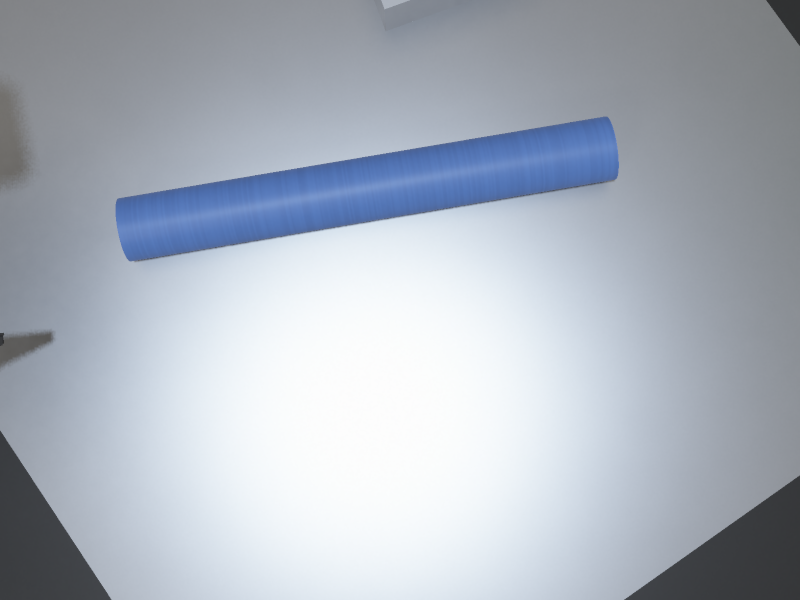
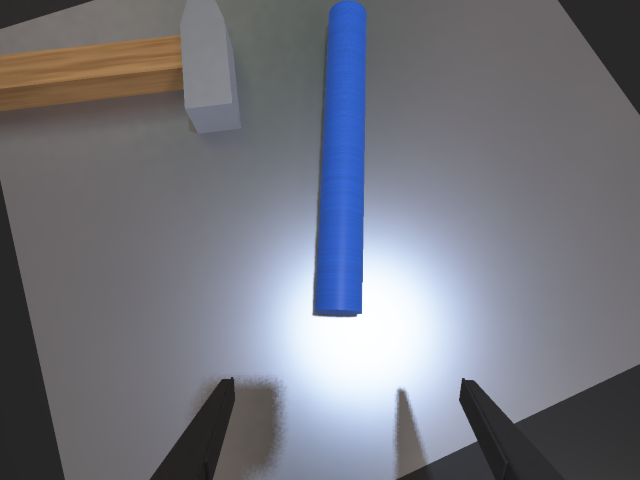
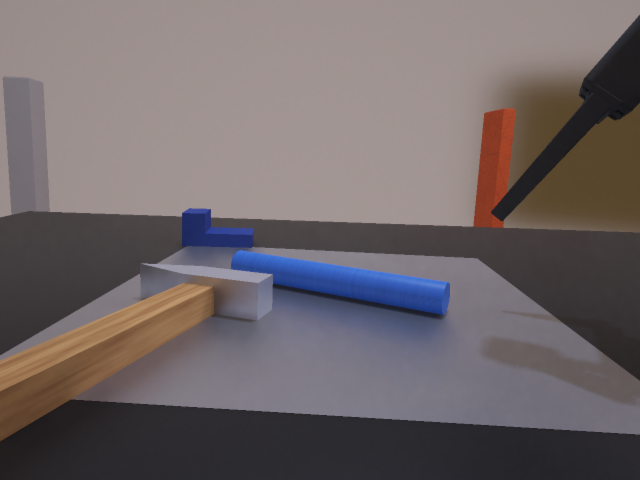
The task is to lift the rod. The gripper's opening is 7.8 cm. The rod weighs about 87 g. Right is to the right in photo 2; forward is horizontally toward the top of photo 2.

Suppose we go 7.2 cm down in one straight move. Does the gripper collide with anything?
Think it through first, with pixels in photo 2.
Path of the gripper's tip: [347, 388] to [338, 378]
Height above the table: 8.2 cm to 1.0 cm
Nothing is in the way.
Answer: No
